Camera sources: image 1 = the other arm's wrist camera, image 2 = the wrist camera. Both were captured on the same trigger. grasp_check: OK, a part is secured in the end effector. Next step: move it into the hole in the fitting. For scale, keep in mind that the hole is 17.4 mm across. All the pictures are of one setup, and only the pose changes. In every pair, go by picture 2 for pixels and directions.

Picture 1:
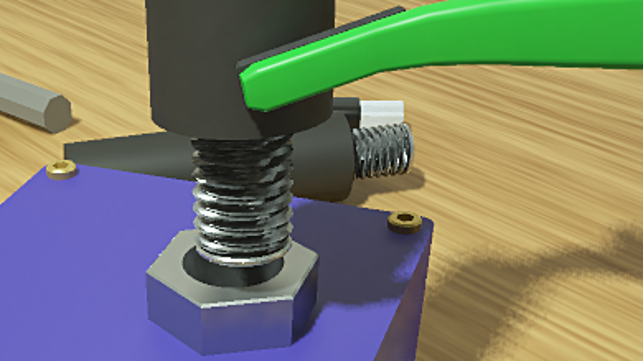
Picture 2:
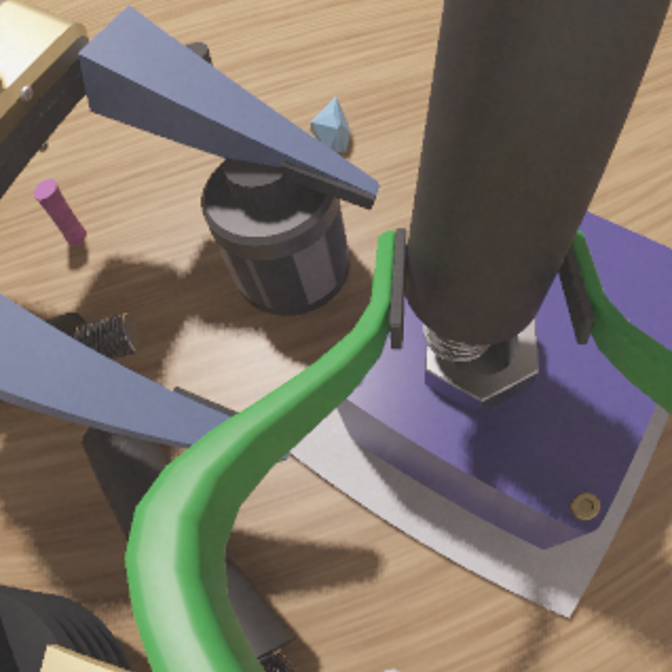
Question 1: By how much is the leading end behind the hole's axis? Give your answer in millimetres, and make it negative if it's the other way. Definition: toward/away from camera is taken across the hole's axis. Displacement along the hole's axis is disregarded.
-1.3
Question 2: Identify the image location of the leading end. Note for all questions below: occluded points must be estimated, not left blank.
x=457, y=332

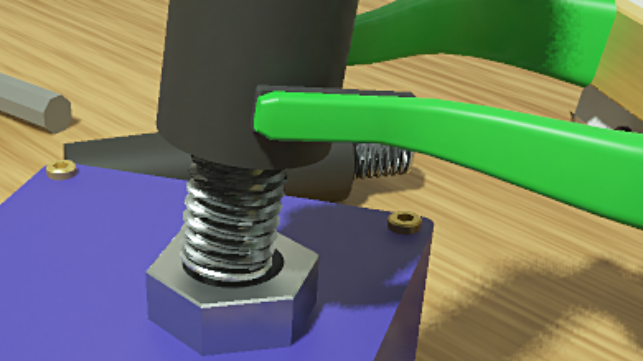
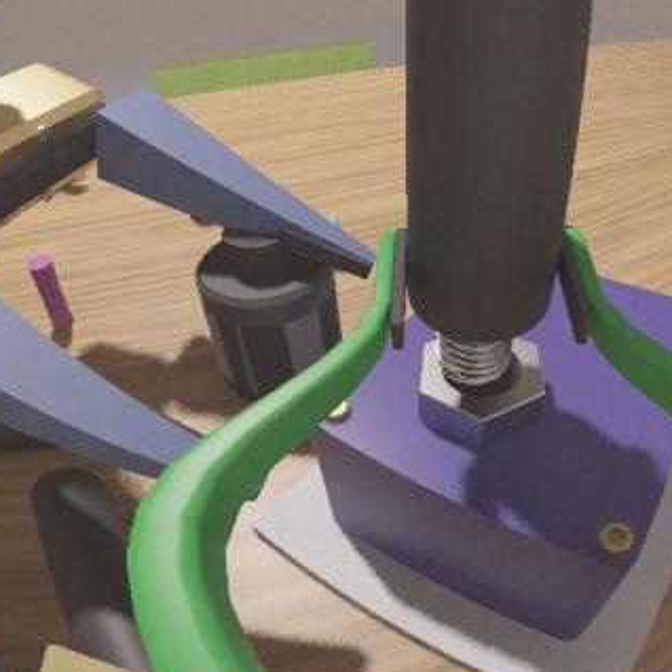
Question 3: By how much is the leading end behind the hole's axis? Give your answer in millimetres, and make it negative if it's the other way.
1.6
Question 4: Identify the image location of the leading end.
x=473, y=357

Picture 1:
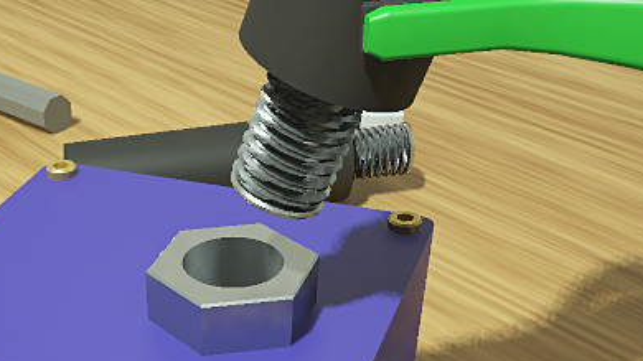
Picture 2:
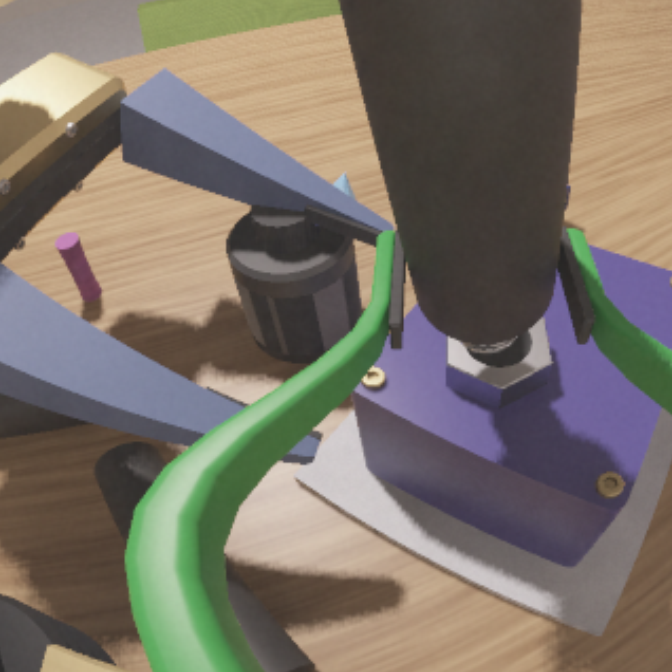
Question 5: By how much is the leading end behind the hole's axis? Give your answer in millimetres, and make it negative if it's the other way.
-6.6
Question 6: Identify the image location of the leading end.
x=487, y=323

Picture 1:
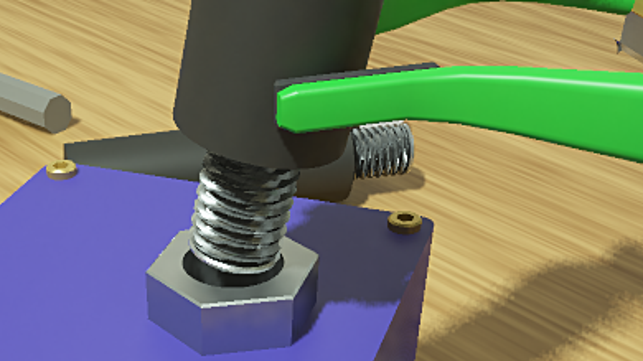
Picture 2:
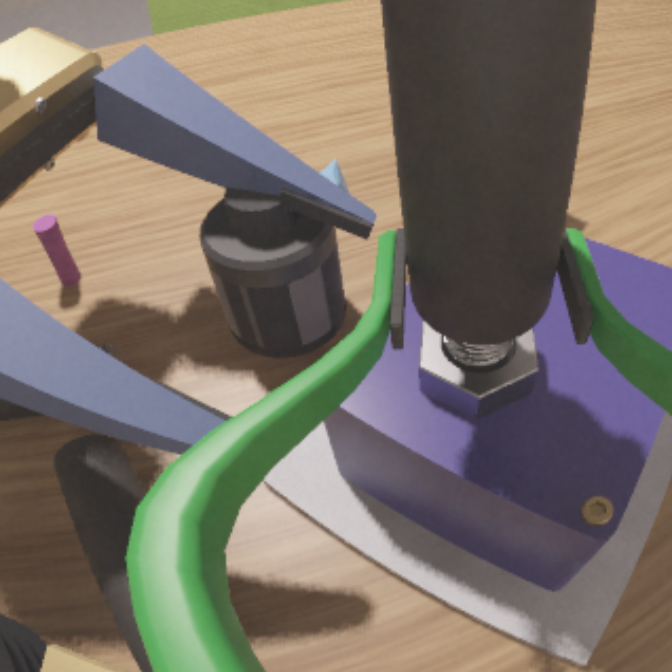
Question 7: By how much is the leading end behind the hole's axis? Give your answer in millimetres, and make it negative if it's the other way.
0.0
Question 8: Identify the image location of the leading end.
x=478, y=336

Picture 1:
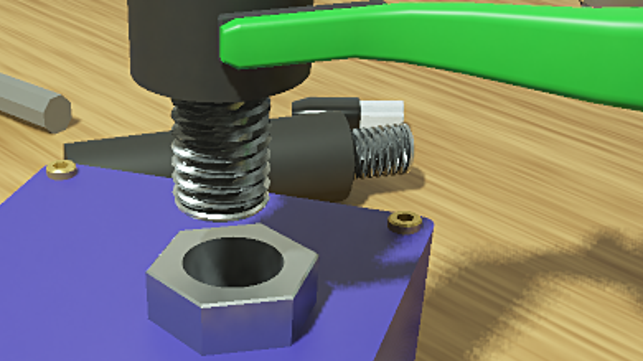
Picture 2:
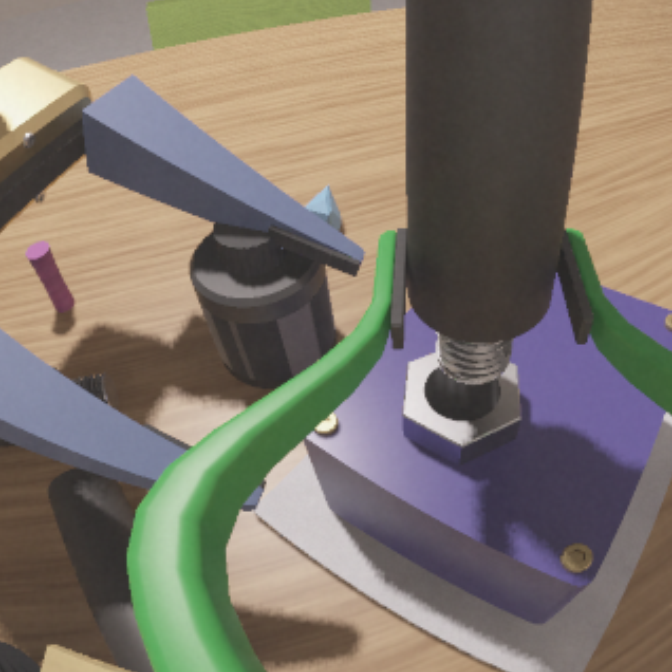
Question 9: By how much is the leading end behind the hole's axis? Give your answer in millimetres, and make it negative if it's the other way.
1.8
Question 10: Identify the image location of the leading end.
x=473, y=357

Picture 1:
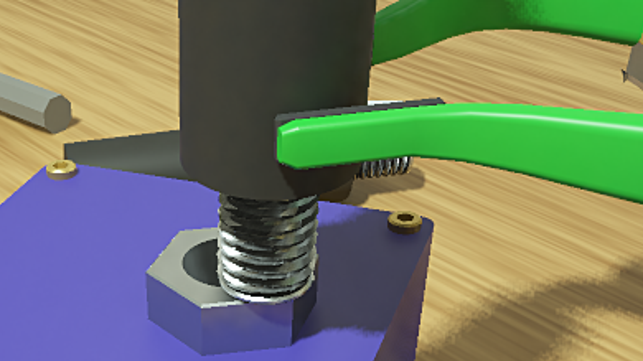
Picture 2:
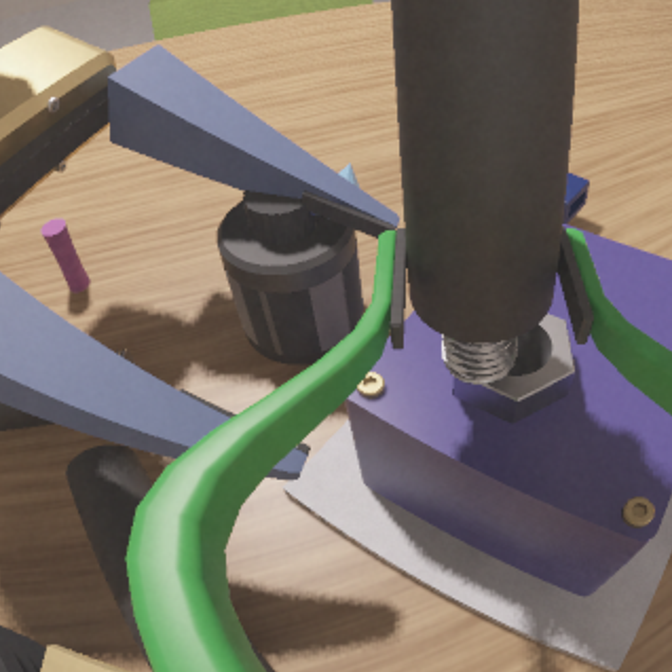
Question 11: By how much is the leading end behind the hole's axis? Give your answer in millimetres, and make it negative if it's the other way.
-5.1
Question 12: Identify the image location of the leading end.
x=479, y=357
